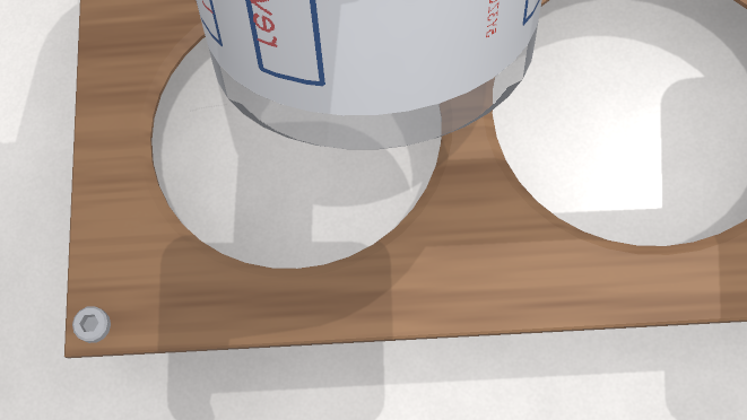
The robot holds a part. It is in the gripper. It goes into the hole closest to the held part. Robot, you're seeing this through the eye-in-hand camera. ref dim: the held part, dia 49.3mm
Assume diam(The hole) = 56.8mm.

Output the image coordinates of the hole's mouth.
(293, 125)
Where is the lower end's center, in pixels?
(371, 47)
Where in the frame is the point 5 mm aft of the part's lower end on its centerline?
(370, 19)
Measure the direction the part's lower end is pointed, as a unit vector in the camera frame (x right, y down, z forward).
[0.07, 0.56, 0.83]
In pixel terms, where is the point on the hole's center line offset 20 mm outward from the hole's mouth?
(276, 69)
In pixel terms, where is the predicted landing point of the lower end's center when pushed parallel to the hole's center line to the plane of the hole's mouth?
(378, 129)
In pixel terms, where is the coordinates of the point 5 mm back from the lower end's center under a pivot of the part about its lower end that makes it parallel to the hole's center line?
(370, 28)
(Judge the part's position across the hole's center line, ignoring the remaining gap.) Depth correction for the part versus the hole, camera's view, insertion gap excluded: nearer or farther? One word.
farther
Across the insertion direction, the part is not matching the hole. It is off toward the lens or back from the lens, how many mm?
Toward the lens, 4.3 mm.
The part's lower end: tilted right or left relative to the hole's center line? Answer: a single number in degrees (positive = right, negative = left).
-4
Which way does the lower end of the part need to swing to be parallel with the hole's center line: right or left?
Right
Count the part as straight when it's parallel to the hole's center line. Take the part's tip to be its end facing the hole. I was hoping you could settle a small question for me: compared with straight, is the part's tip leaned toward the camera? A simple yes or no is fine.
Yes
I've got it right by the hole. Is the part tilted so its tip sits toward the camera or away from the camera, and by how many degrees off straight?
Tip toward the camera, 20°
